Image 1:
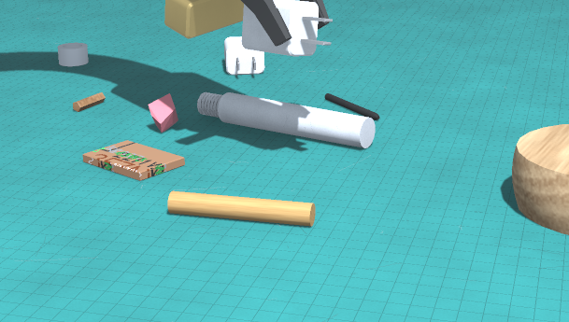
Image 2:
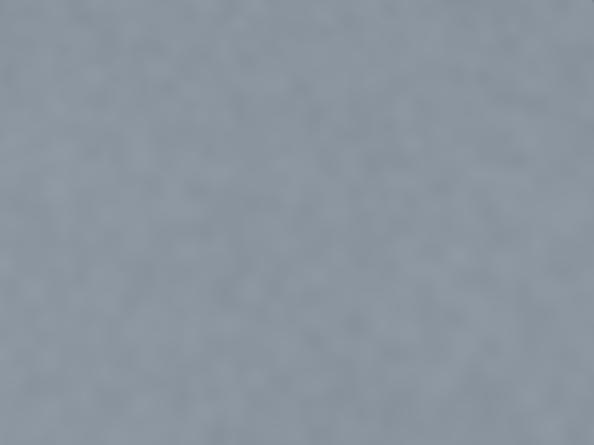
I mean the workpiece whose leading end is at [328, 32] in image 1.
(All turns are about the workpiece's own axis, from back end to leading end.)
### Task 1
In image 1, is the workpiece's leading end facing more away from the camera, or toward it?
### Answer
Toward
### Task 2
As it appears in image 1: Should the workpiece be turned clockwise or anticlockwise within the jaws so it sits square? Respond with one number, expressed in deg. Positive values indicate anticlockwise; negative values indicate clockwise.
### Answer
16
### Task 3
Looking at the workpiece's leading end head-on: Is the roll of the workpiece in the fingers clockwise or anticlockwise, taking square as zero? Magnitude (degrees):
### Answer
Clockwise, 16 degrees
